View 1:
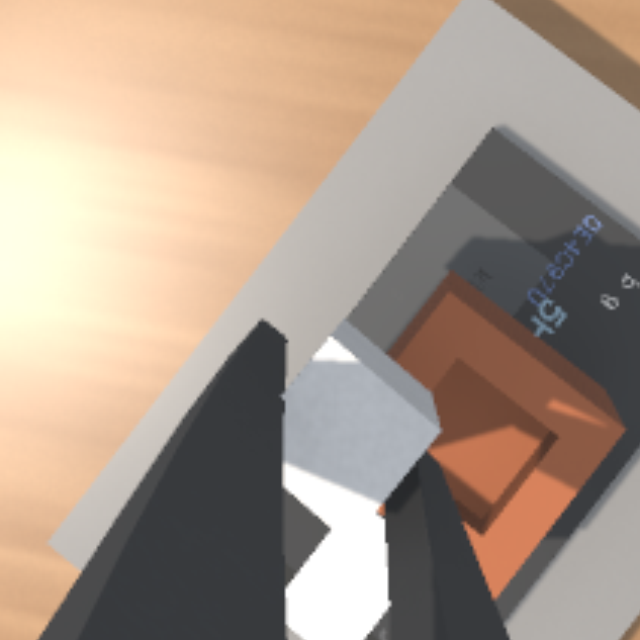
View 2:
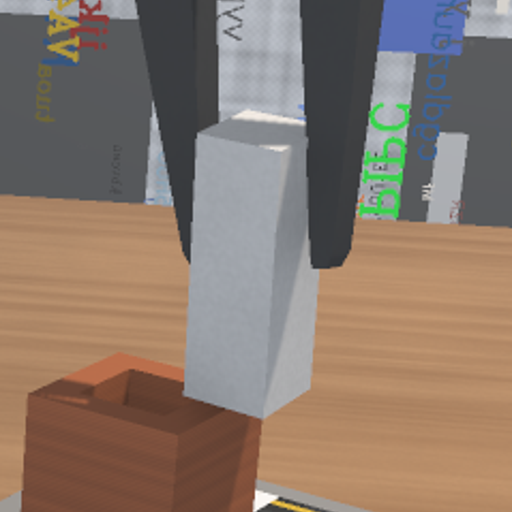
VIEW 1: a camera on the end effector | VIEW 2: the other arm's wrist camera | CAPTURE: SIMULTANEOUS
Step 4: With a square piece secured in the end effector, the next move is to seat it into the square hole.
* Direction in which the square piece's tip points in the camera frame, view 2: [0.03, 0.90, 0.43]
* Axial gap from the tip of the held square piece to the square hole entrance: 1.8 mm
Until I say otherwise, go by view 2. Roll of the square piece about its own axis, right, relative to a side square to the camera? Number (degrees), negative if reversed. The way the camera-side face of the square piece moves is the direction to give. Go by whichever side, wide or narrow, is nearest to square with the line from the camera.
-30
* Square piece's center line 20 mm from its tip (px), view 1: [344, 422]
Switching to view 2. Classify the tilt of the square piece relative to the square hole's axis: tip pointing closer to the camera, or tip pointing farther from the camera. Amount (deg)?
5 degrees farther
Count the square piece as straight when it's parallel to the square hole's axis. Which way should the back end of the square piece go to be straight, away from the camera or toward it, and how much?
Away from the camera, 5 degrees.
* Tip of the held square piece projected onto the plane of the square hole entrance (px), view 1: [352, 396]
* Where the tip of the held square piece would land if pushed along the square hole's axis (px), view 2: [245, 406]
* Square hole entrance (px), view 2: [147, 391]
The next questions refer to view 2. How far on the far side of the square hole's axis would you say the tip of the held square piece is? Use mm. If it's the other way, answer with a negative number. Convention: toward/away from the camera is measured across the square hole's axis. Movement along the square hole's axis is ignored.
-2.5
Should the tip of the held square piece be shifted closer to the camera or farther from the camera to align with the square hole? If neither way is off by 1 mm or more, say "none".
Farther
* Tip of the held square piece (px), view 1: [351, 399]
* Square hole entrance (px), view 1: [470, 446]
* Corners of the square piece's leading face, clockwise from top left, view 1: [344, 318], [431, 393], [359, 482], [271, 406]
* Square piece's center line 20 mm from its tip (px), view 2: [257, 229]
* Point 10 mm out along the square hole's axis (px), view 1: [470, 470]
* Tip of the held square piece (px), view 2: [246, 392]
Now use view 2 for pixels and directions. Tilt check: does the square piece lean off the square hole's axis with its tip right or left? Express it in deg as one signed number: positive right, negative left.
2
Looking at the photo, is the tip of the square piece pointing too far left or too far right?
It's pointing too far right.
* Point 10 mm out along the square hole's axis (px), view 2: [153, 310]
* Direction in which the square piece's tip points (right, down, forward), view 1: [0.07, 0.15, 0.99]
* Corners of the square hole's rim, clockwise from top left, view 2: [78, 392], [130, 368], [215, 390], [164, 416]
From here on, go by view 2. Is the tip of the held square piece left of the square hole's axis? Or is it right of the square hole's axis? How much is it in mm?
11.3 mm right
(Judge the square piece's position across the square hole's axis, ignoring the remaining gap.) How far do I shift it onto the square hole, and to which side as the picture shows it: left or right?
11.3 mm to the left
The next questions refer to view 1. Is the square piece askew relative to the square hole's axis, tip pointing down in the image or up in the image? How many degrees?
5 degrees down
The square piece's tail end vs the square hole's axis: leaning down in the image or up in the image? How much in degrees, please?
5 degrees up
